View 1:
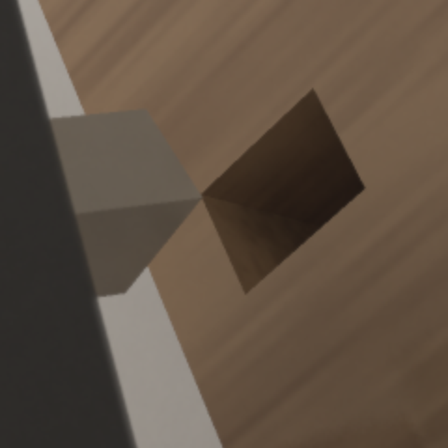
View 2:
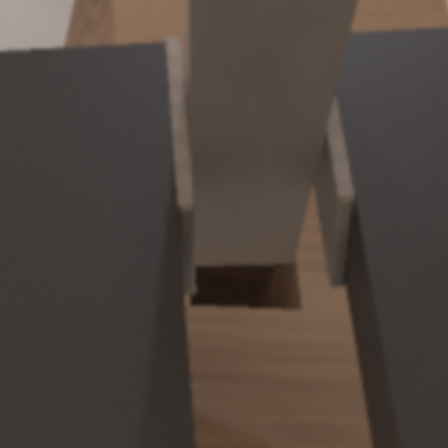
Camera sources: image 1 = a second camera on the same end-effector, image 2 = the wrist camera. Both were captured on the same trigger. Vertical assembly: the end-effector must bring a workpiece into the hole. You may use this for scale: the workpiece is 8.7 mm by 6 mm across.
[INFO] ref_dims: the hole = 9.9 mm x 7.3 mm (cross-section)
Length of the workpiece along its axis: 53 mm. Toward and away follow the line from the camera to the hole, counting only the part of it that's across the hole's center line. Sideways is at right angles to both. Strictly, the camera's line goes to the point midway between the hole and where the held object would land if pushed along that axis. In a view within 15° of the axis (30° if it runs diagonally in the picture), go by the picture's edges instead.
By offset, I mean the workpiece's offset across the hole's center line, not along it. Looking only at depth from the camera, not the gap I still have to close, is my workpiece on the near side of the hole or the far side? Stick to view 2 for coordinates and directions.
It's on the near side.

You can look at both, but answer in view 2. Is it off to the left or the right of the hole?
left

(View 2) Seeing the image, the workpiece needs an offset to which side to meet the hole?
The right

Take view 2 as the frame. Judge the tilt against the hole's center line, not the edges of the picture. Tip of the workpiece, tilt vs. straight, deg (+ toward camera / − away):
-16.1°

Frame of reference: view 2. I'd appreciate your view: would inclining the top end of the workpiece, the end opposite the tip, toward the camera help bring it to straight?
No

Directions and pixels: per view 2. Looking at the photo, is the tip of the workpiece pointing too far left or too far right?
It's pointing too far right.

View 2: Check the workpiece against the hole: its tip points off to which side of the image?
Right
